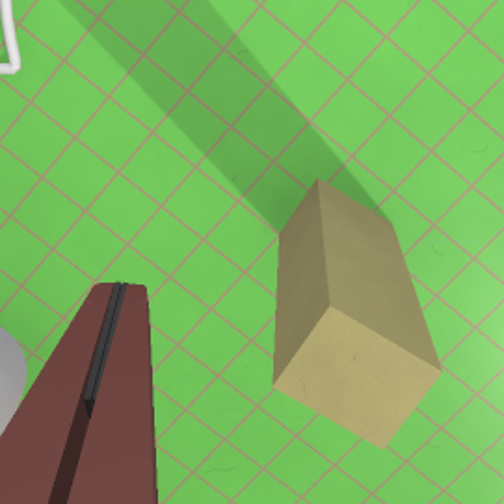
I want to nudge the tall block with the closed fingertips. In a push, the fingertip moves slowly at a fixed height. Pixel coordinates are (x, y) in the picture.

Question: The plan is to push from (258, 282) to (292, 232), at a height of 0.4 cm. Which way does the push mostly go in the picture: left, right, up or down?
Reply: up

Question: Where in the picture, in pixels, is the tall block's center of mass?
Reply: (344, 288)

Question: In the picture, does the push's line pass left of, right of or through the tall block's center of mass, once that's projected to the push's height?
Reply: Left of it

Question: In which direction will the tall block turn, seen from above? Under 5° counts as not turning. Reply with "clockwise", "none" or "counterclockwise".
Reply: clockwise
